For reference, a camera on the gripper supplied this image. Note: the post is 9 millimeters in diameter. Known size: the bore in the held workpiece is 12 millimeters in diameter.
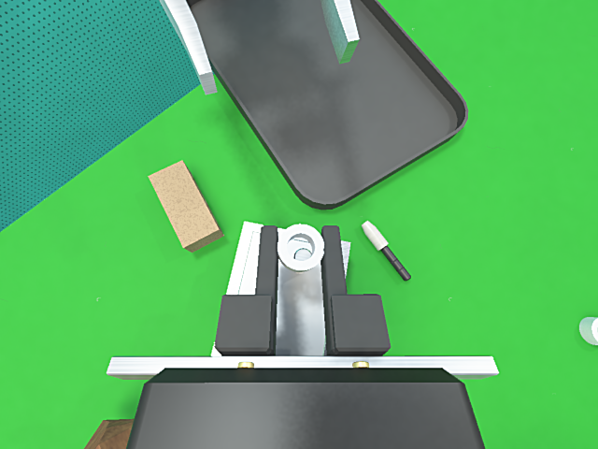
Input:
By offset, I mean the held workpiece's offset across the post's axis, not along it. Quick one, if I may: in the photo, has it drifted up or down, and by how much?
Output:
Up, 2.4 mm

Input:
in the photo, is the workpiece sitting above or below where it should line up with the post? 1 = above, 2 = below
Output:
1

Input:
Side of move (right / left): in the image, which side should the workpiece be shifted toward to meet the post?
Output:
Right

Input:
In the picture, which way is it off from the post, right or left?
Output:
left

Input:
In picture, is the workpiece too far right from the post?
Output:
No
